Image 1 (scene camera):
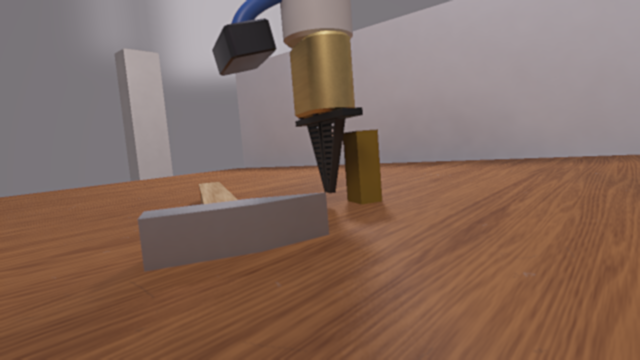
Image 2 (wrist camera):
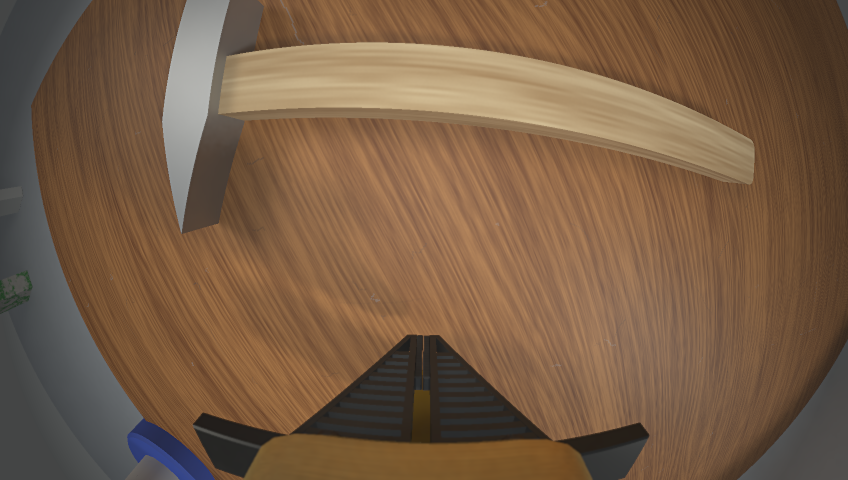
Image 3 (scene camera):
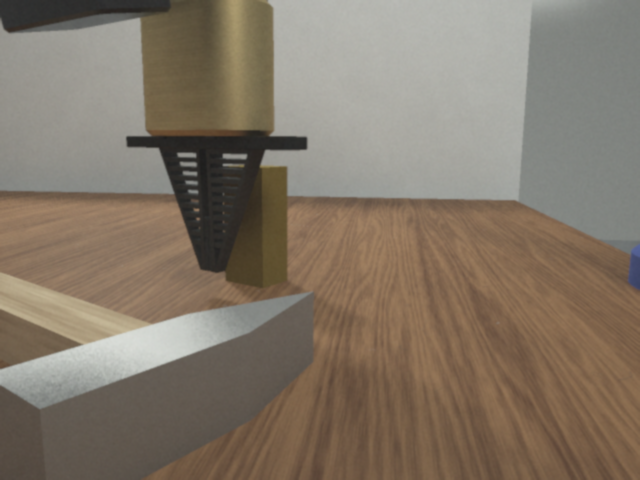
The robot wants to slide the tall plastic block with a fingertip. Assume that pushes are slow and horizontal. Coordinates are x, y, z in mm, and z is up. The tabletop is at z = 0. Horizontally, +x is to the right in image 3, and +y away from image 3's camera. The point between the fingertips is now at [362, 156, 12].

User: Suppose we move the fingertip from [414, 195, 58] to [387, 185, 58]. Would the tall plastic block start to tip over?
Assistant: Yes.
